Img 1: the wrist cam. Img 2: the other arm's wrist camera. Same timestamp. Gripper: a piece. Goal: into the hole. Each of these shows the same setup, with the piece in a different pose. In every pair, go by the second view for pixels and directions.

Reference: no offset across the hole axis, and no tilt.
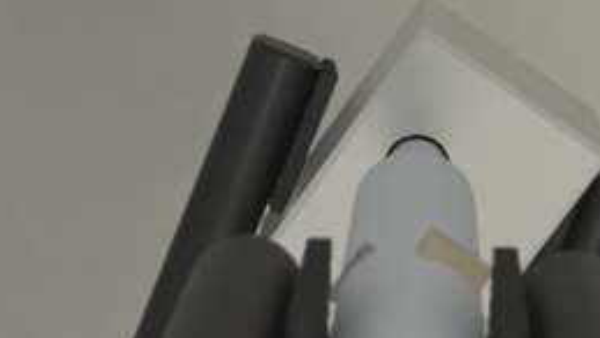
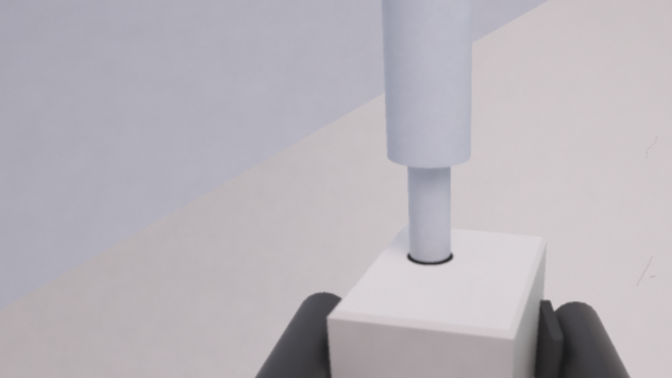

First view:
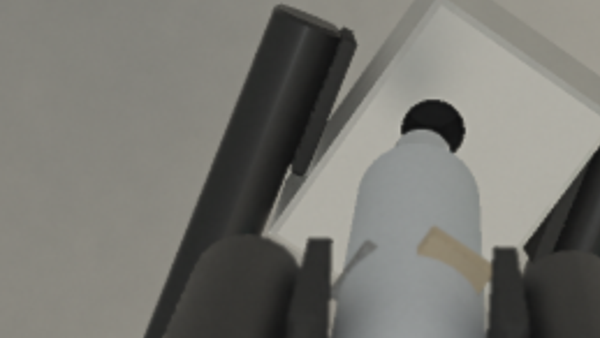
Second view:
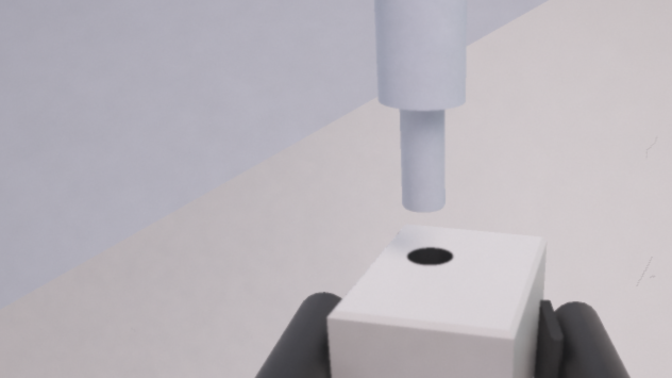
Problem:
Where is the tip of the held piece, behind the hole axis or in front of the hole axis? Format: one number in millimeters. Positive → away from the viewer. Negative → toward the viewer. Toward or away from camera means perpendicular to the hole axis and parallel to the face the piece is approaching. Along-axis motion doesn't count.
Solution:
-1.0

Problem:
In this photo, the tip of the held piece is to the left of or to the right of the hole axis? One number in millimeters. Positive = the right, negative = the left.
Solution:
-0.9

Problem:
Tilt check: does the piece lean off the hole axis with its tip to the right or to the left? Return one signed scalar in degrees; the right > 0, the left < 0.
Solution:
0

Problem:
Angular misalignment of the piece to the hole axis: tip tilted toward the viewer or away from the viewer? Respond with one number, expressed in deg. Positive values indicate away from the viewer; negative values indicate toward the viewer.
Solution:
1
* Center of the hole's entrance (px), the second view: (430, 256)
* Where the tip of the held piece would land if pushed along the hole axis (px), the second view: (424, 258)

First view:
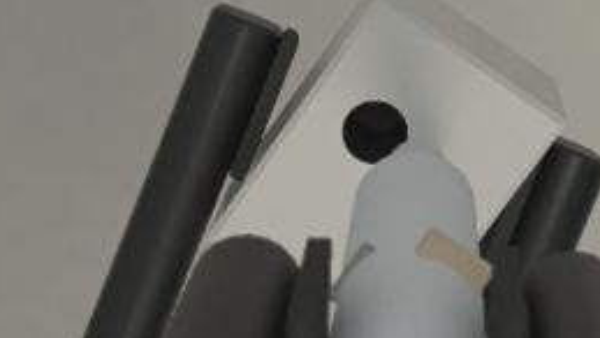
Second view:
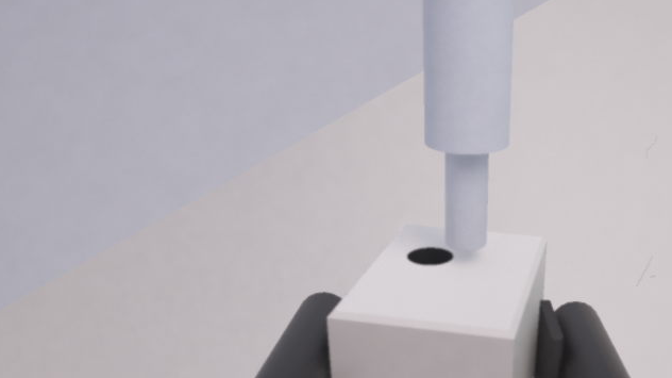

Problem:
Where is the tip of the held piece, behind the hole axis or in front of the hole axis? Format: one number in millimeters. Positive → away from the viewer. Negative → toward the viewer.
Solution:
-1.3

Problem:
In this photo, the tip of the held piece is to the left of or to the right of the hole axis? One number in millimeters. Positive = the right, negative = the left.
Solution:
5.4

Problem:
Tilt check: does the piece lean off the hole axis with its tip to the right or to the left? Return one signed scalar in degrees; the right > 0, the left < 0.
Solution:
0

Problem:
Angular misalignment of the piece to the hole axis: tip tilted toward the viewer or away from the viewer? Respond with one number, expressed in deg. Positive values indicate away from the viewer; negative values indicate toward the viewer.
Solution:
0
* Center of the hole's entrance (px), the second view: (430, 256)
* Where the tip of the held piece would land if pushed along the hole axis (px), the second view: (465, 259)

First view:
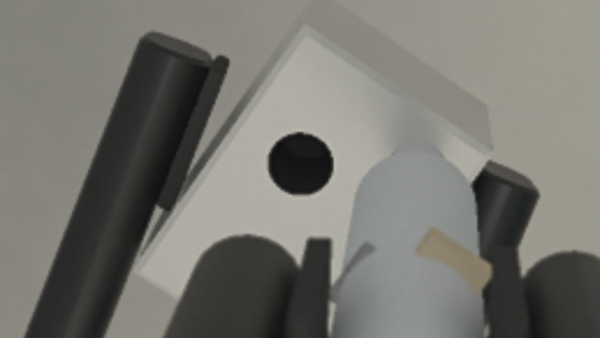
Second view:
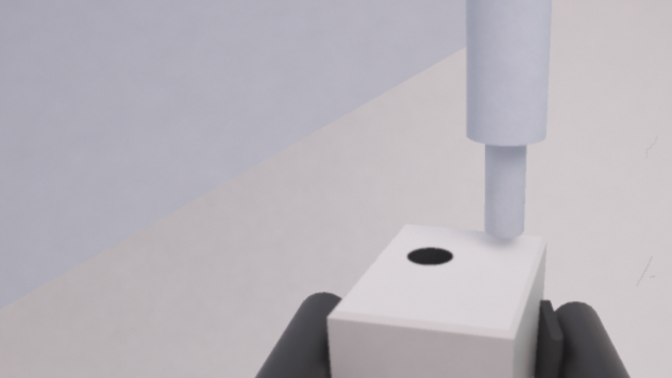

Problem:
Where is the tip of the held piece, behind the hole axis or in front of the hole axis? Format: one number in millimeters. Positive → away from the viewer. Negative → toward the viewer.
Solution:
5.1

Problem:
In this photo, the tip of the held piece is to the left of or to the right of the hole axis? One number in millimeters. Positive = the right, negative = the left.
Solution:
11.5

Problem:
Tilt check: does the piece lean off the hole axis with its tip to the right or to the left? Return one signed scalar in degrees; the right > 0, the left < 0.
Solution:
1

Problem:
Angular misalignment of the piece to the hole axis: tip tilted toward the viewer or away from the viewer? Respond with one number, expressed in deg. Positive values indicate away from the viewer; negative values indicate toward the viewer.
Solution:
0
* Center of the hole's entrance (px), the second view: (430, 256)
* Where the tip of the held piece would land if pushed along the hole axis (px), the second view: (503, 244)

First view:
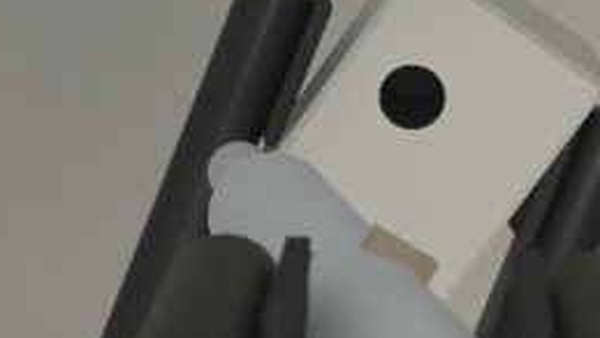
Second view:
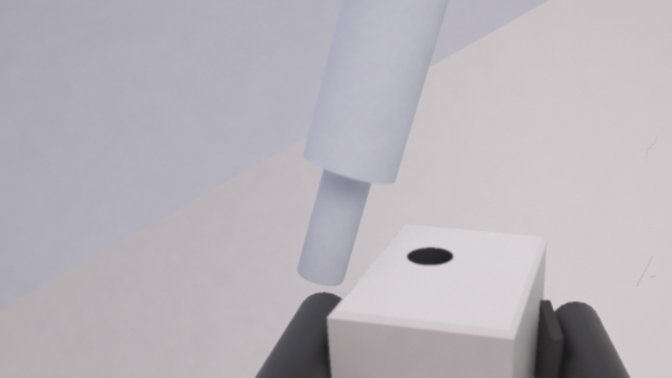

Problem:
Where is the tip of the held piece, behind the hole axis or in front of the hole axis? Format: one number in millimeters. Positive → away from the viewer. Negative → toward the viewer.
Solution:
-11.8

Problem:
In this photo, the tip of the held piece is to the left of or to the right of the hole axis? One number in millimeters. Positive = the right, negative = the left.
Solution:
-15.7

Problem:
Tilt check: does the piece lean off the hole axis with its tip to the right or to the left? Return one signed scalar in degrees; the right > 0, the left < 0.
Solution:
-18

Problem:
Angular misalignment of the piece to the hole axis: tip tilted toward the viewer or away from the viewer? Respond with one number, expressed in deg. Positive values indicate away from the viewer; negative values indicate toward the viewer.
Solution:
-5
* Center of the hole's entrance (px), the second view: (430, 256)
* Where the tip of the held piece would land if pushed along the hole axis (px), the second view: (321, 295)
